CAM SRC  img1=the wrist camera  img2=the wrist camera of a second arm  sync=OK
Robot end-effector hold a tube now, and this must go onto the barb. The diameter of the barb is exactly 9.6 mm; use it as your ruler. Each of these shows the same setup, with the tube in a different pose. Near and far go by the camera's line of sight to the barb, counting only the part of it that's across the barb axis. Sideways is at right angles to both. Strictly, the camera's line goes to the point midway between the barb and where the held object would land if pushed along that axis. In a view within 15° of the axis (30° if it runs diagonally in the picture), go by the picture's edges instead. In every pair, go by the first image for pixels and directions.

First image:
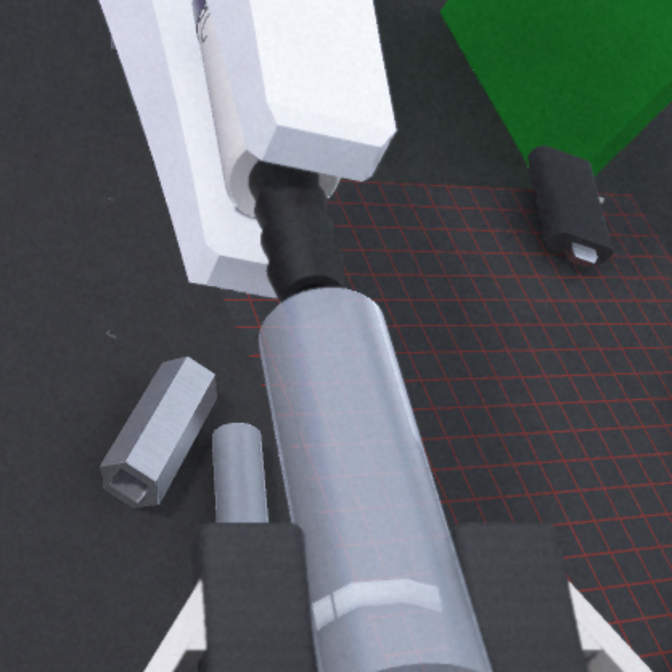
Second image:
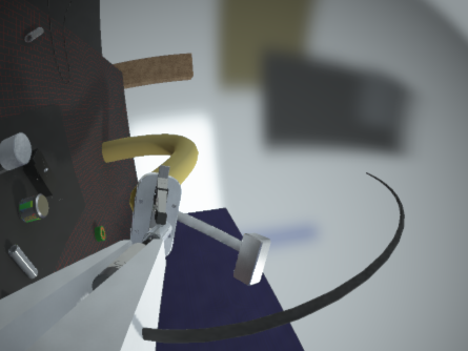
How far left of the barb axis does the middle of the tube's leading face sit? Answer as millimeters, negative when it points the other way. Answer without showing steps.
0.0

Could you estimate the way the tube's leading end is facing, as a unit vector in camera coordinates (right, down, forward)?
[0.00, -0.69, 0.73]

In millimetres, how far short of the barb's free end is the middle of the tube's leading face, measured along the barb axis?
5.9 mm

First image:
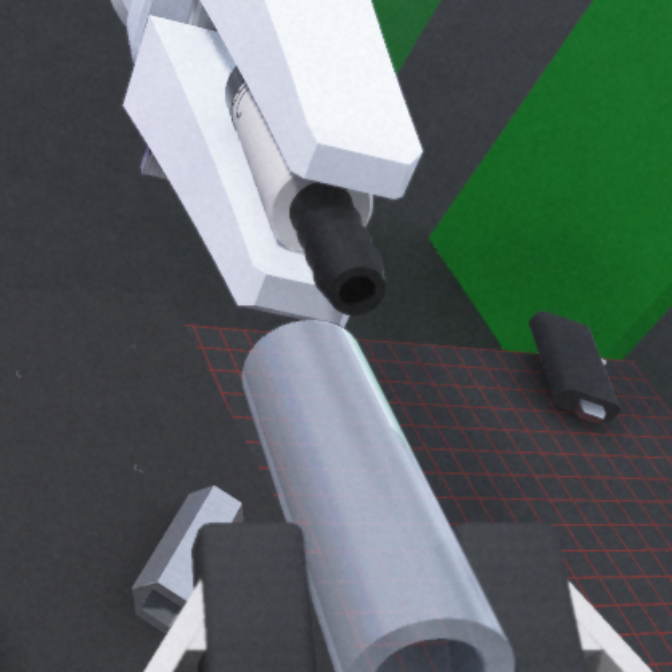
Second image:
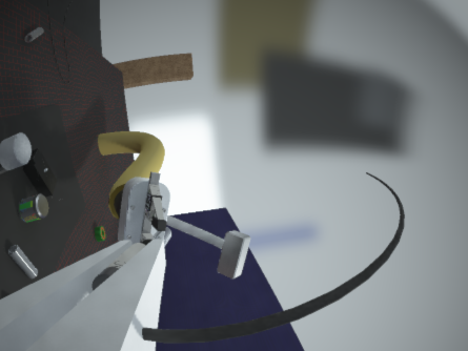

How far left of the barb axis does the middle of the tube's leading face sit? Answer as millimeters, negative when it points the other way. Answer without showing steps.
9.9

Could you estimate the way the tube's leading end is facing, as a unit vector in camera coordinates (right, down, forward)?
[-0.05, -0.53, 0.85]

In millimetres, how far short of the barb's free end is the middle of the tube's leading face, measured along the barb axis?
17.3 mm

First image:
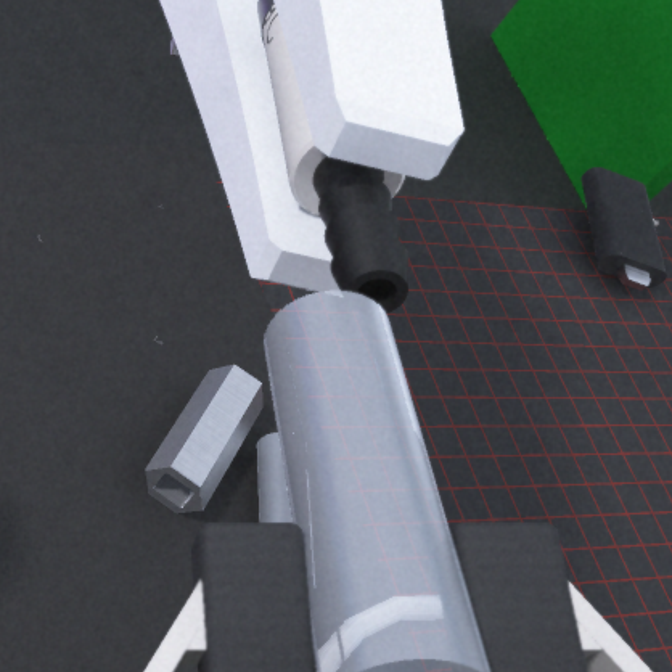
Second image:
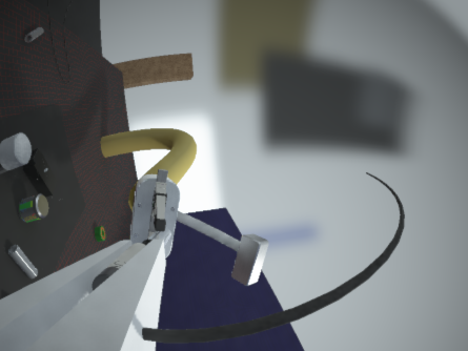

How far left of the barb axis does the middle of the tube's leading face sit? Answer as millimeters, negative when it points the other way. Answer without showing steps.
6.8

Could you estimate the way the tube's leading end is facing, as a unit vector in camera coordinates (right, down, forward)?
[0.02, -0.67, 0.74]

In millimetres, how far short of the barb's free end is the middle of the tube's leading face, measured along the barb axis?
7.7 mm

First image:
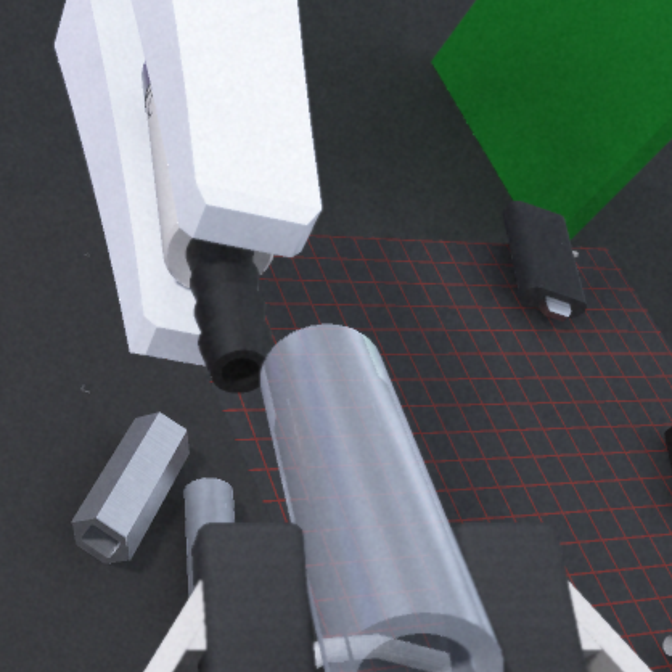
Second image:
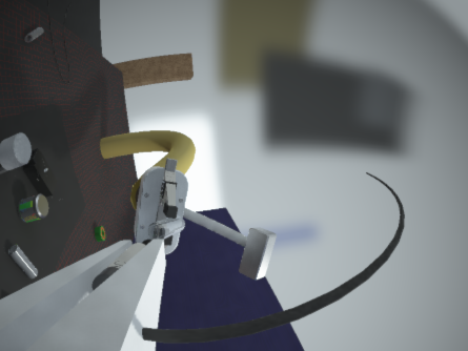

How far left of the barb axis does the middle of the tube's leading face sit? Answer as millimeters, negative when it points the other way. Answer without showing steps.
-9.4

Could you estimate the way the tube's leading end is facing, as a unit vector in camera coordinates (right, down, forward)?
[0.03, -0.51, 0.86]

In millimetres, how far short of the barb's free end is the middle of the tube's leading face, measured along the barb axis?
3.8 mm

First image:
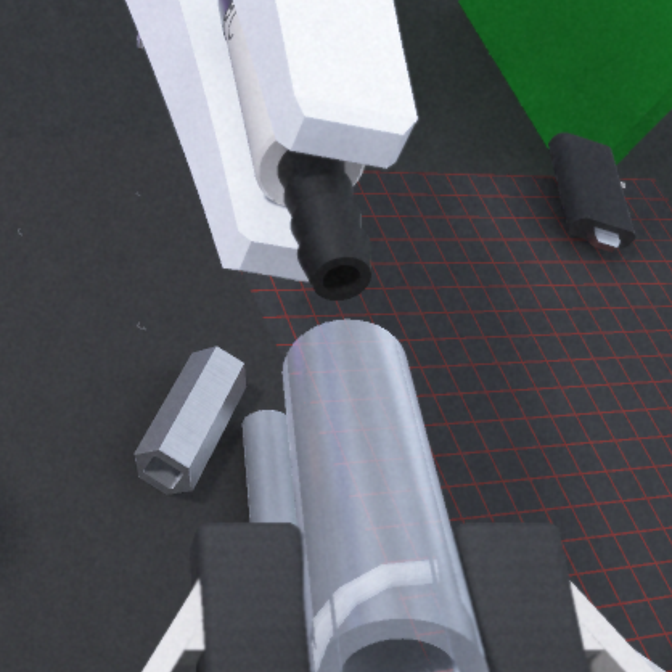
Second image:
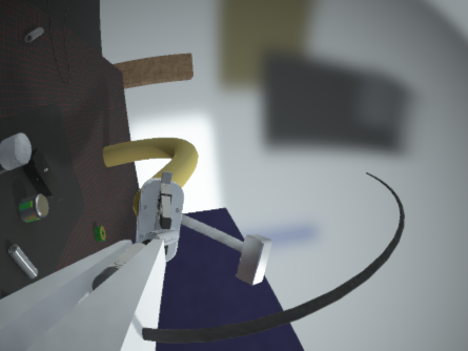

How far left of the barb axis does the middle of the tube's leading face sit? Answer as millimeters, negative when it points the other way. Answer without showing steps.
2.5

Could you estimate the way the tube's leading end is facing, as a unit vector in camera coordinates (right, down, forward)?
[0.11, -0.53, 0.84]

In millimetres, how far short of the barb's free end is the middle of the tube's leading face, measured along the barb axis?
14.5 mm

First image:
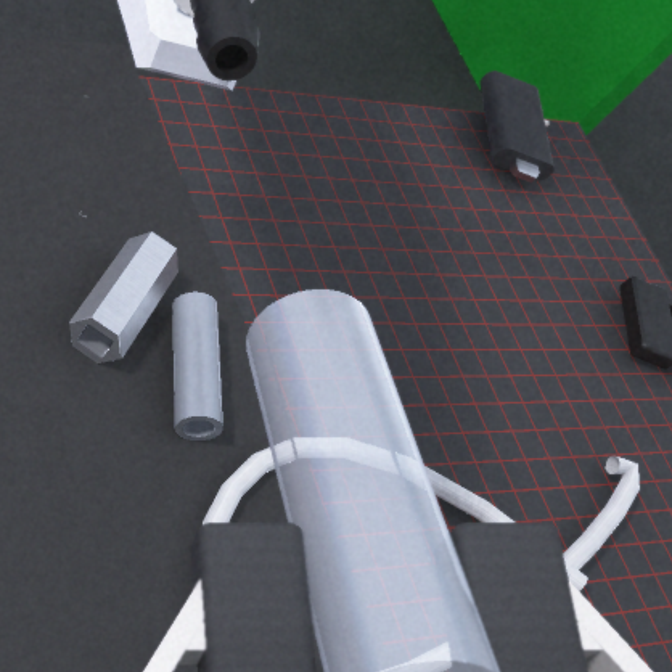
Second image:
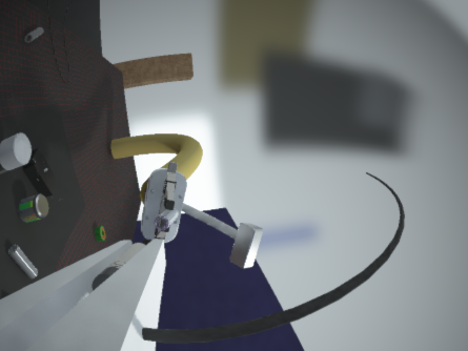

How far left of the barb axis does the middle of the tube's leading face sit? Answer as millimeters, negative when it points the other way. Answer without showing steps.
-2.5

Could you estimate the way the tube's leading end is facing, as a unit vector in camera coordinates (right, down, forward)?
[-0.04, -0.68, 0.73]

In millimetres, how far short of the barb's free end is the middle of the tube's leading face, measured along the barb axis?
54.1 mm
